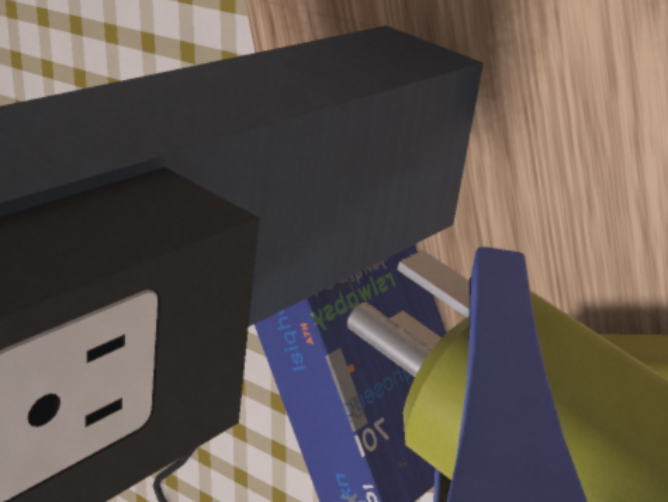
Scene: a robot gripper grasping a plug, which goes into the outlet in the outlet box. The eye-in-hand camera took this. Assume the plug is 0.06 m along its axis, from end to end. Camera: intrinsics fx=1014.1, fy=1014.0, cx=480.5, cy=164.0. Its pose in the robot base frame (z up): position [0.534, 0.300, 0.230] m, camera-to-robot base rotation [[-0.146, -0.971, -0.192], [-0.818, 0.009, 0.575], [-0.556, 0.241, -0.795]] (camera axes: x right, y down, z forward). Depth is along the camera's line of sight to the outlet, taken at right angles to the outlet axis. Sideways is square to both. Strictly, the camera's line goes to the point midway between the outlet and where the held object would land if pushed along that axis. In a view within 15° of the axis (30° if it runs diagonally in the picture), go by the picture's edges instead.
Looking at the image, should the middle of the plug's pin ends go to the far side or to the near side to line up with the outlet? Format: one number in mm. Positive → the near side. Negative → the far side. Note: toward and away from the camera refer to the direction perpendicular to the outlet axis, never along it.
7.0

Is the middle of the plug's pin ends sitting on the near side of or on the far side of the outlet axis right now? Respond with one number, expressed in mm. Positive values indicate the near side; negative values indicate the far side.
-7.0

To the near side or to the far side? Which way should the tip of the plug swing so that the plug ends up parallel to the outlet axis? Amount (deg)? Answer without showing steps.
6° to the far side

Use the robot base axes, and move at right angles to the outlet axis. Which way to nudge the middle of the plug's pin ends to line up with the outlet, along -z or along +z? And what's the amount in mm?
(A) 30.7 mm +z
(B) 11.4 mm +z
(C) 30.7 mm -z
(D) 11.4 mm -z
A

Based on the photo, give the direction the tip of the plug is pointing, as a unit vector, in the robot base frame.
[0.51, 0.86, 0.02]

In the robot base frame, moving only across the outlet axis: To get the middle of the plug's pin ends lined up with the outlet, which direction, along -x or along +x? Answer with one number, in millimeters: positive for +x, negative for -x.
-19.8

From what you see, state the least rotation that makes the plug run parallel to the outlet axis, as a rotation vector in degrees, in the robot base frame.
[-1, 0, 8]

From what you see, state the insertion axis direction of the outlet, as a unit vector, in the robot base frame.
[0.38, 0.93, 0.00]

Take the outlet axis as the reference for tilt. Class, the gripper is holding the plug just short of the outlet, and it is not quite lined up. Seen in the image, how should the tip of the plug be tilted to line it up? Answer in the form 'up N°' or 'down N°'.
down 5°

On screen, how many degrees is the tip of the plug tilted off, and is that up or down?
5°, up

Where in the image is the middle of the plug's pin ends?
(379, 300)

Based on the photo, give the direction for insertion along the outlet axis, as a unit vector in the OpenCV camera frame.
[-0.81, -0.36, 0.46]

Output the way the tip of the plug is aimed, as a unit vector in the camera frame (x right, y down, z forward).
[-0.79, -0.48, 0.39]

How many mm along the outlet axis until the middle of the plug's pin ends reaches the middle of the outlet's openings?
33.2 mm

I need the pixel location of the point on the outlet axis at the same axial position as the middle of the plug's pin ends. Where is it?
(222, 500)

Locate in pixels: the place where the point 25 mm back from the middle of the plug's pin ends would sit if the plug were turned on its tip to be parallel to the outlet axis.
(508, 371)

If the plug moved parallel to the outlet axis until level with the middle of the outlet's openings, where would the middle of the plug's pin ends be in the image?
(233, 220)
